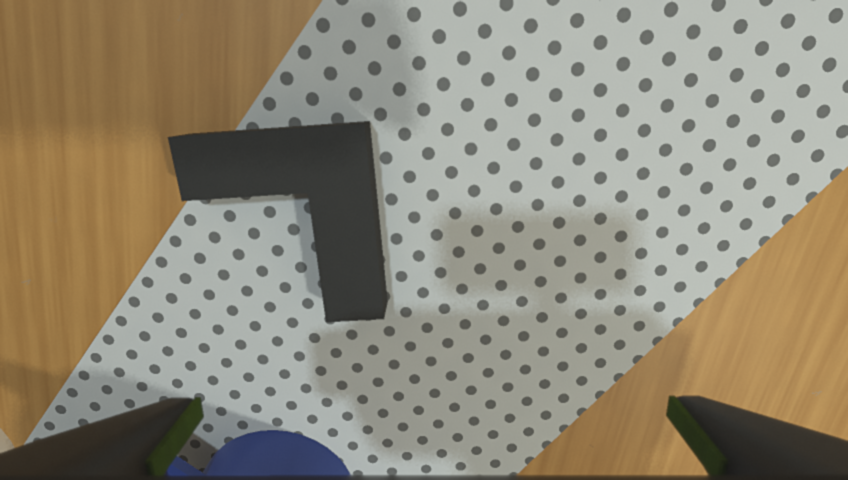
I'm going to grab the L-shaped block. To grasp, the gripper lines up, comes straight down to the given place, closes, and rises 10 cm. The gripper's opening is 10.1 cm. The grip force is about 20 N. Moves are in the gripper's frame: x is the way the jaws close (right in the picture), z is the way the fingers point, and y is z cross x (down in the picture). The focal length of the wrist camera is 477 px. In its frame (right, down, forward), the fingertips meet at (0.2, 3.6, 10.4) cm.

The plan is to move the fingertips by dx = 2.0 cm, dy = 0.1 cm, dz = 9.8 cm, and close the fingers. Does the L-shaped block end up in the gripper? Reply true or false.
false

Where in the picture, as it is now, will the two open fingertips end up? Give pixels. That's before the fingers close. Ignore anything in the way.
(357, 261) and (601, 259)
